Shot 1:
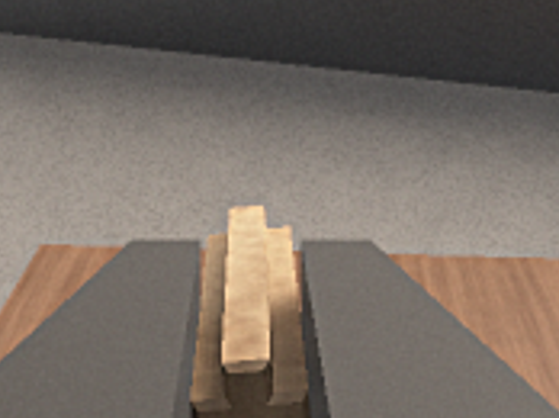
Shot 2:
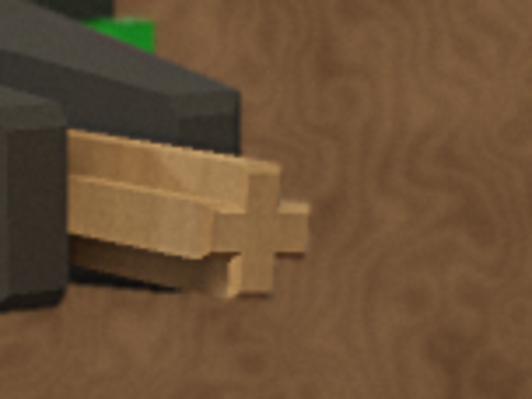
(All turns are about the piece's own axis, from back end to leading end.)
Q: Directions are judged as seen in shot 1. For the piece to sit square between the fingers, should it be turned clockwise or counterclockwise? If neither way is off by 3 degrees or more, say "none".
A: Clockwise
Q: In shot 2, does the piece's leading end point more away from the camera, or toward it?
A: Toward
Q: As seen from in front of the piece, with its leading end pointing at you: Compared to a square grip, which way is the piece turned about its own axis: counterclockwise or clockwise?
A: Clockwise
